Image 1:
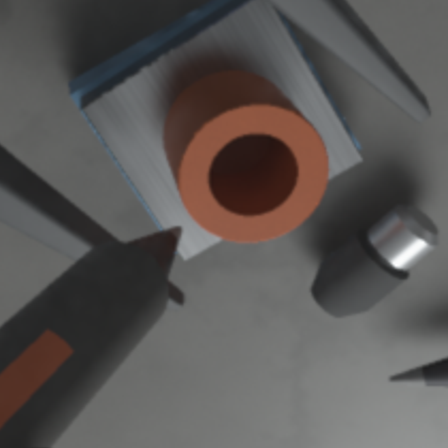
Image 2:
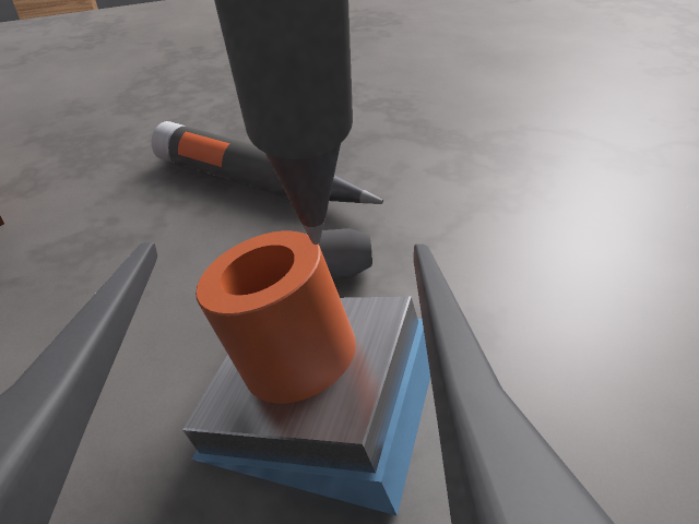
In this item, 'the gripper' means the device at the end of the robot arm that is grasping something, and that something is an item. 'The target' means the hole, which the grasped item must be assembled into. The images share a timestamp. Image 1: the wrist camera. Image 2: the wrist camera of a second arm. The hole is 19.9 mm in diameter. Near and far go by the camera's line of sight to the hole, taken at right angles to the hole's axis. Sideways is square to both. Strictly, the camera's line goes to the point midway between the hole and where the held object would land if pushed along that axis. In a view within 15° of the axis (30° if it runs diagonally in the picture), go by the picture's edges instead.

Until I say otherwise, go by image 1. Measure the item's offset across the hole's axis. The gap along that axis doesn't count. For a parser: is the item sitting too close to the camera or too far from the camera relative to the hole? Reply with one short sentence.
It is too far from the camera.
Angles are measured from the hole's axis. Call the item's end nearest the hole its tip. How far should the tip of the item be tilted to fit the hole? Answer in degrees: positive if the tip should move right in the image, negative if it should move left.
-21°
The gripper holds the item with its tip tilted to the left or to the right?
The tip is tilted to the right.
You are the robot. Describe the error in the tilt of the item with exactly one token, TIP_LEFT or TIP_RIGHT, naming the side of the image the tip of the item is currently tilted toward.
TIP_RIGHT
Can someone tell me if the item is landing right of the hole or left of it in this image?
It's landing left of it.
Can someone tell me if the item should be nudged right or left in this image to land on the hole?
It should be nudged right.
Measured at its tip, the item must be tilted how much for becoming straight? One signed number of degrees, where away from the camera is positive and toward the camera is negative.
-13°
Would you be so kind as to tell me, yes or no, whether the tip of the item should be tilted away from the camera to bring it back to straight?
No
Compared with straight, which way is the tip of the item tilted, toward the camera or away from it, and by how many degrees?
Away from the camera, 13°
